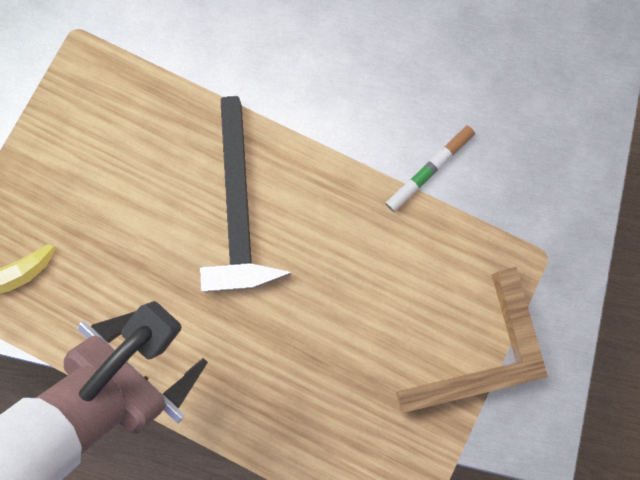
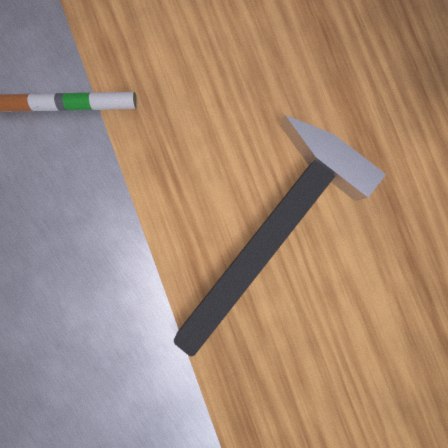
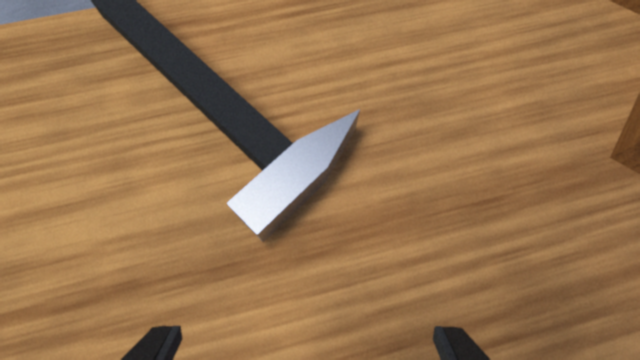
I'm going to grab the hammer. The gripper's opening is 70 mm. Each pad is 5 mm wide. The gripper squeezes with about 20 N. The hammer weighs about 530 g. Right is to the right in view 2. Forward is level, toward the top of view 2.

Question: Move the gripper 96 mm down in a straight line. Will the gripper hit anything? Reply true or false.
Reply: false
